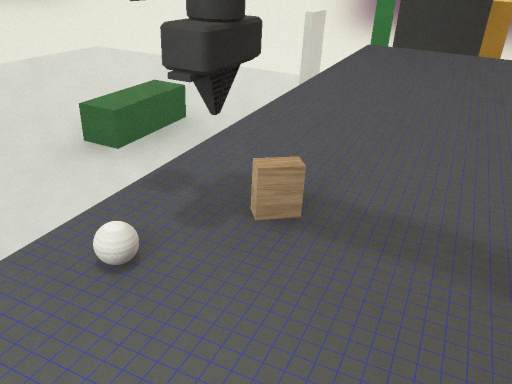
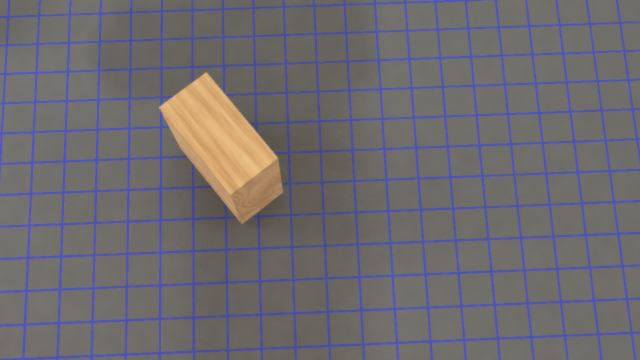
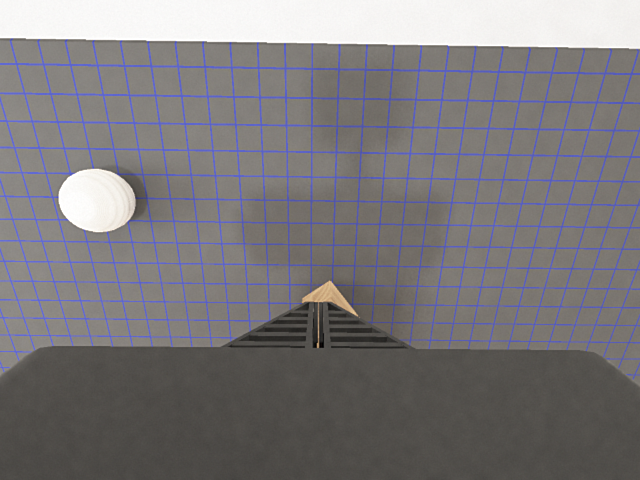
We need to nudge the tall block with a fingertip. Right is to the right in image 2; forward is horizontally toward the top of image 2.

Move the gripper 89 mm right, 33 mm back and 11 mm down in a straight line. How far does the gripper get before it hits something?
All the way
